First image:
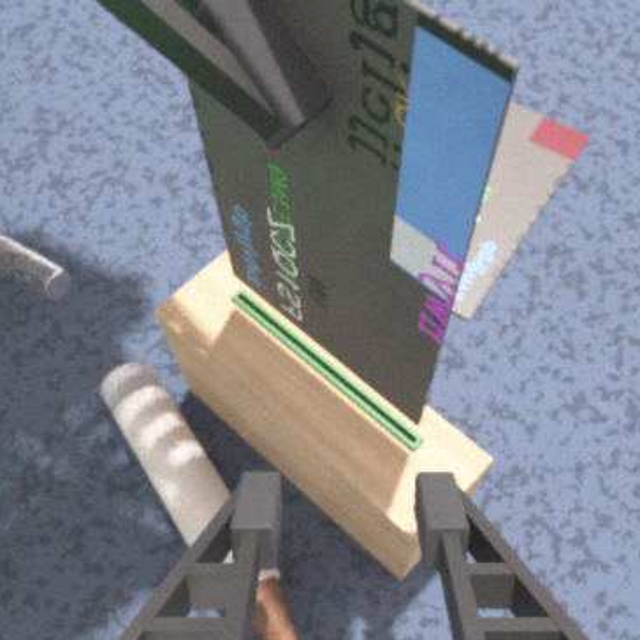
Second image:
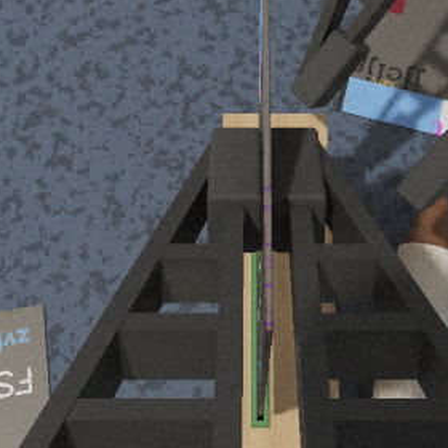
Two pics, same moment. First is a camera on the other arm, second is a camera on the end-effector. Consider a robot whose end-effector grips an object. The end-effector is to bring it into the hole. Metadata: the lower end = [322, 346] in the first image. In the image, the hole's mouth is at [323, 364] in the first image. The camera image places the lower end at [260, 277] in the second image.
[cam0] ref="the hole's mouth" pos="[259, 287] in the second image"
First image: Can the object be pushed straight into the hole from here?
Yes. It's lined up and straight, so guide it straight in.
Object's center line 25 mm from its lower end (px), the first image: [319, 279]
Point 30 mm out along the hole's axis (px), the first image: [319, 289]
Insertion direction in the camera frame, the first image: [0.00, 0.39, 0.92]
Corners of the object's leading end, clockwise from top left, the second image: [257, 163], [261, 163], [263, 407], [258, 407]
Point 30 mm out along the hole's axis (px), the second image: [261, 249]
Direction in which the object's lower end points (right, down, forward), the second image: [0.00, 0.46, 0.89]
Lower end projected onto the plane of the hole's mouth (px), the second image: [259, 287]
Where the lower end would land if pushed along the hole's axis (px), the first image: [323, 364]
